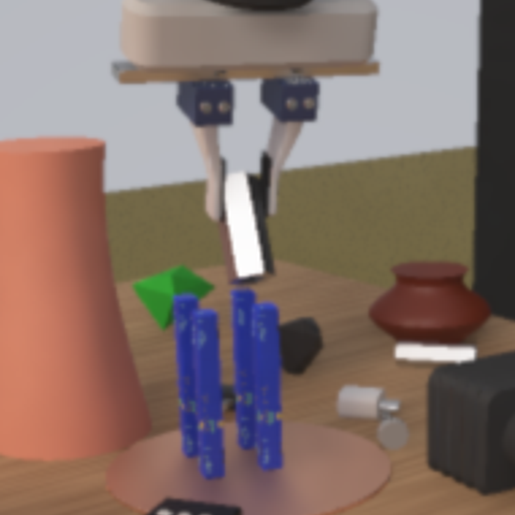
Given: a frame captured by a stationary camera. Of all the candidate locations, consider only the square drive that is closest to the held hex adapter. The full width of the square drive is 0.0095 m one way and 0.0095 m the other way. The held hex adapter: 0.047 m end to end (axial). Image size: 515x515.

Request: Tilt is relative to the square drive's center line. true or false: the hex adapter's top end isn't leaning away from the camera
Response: false
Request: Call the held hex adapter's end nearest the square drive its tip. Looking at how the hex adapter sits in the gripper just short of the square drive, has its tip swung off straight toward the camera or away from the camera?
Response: Its tip has swung 27° toward the camera.
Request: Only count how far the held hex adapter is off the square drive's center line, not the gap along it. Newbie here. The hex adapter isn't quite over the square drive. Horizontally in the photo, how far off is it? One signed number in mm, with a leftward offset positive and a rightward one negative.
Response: -4 mm
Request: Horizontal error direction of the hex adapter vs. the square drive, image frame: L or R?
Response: R
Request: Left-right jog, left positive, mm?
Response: 4 mm
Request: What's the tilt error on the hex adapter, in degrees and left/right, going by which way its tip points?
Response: 8° right
